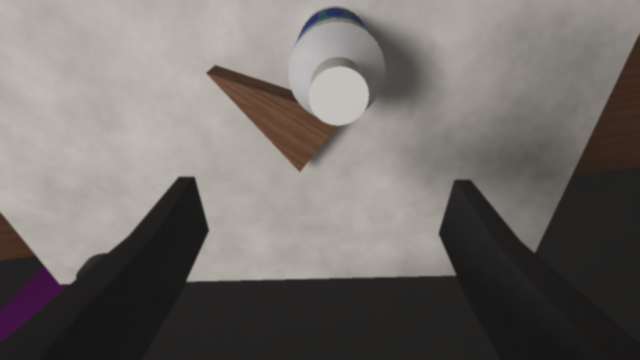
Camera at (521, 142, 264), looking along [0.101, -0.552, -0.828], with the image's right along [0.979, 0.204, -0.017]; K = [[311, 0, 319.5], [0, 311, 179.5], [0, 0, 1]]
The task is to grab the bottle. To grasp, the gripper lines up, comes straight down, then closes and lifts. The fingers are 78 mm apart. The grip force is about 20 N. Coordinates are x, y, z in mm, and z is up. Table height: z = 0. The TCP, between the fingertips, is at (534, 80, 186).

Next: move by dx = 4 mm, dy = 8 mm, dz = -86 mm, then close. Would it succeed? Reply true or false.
true

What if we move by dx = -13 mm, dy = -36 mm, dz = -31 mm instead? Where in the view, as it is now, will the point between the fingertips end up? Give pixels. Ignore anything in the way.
(280, 218)

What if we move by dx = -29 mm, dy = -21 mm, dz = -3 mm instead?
(231, 233)

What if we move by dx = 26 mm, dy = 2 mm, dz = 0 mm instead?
(402, 216)

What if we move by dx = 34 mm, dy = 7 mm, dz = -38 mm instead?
(405, 151)
